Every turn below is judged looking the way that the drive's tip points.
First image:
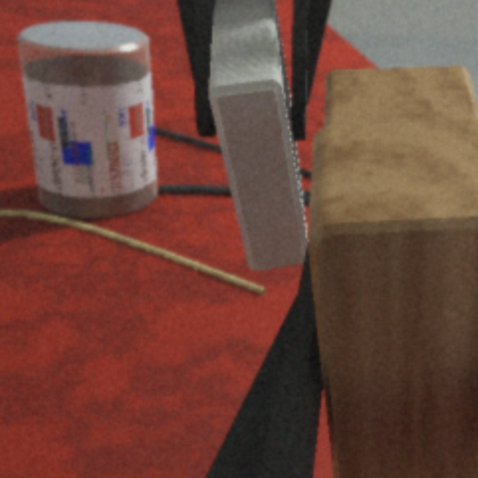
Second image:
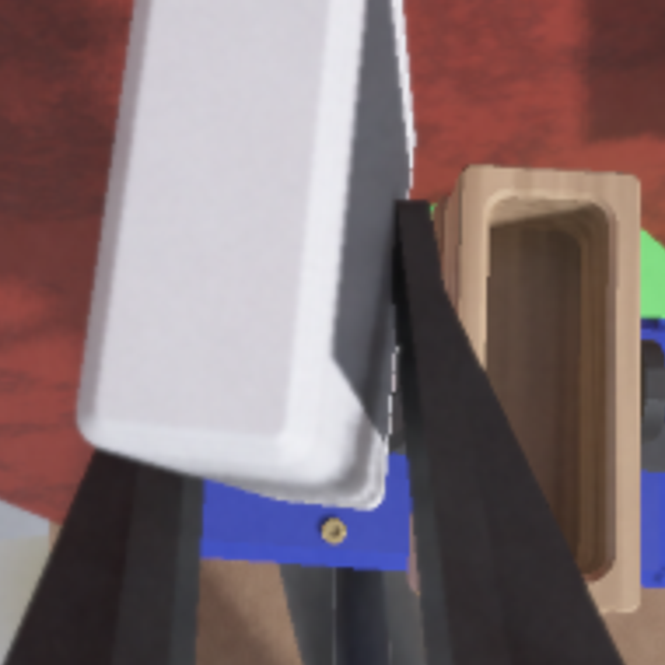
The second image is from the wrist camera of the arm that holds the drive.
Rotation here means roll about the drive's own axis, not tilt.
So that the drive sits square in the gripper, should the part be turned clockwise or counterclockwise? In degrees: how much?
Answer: Counterclockwise, 7.0 deg
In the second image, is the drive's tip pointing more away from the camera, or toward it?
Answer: Away
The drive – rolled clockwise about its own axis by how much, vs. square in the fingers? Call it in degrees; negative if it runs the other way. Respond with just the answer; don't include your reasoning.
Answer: 7.0
